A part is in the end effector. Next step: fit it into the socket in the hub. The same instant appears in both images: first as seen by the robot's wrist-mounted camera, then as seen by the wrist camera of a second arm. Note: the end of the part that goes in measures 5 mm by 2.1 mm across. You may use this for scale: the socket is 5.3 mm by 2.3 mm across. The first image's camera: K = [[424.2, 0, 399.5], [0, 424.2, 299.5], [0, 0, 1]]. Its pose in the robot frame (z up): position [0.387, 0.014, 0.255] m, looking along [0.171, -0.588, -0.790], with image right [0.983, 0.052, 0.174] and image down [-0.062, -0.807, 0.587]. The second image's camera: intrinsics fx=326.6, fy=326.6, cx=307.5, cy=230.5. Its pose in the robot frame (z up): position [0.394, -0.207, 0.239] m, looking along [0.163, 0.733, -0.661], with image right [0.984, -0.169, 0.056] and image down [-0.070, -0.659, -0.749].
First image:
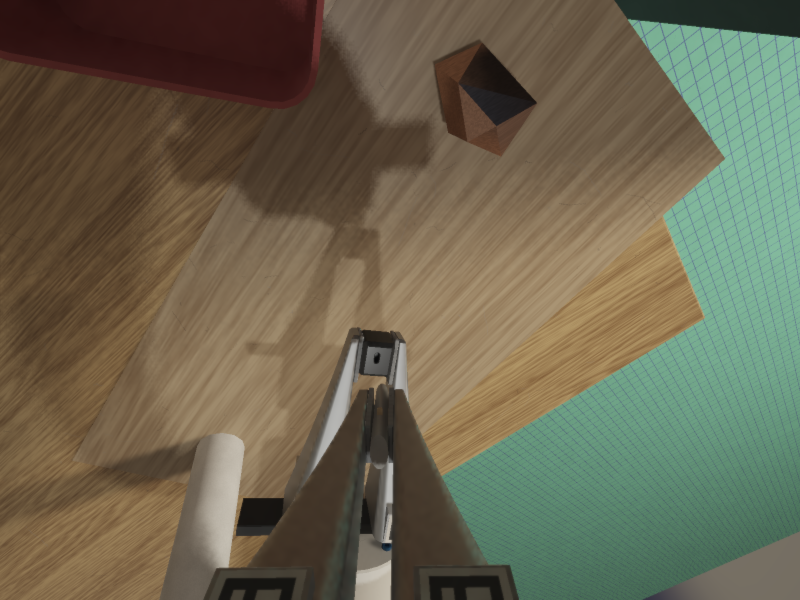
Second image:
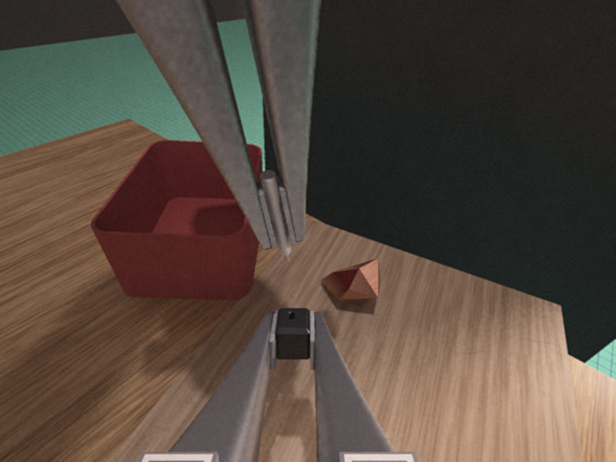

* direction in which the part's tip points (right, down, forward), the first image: [-0.01, -0.36, 0.93]
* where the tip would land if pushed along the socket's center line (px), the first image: [373, 358]
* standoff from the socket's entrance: 29 mm
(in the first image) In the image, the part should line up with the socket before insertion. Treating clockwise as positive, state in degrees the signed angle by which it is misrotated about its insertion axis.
-10.5°
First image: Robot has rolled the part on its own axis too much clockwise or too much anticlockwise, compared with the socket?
anticlockwise
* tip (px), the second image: [287, 258]
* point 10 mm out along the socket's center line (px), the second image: [291, 296]
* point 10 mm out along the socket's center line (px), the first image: [379, 368]
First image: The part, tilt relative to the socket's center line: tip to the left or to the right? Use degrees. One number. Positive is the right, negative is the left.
10.5
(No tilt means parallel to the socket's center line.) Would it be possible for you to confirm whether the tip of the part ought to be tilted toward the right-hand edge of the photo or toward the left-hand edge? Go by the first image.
It ought to be tilted toward the left-hand edge.
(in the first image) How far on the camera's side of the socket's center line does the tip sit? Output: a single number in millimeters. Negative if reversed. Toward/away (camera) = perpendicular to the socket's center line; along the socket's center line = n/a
1
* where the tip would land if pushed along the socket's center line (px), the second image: [288, 315]
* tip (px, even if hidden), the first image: [382, 389]
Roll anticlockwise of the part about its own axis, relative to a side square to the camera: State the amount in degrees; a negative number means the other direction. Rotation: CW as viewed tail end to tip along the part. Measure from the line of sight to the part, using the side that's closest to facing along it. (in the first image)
4.0
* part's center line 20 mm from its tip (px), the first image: [380, 420]
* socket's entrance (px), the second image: [291, 315]
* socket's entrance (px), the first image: [376, 358]
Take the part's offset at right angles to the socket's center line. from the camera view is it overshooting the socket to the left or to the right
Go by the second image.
to the left
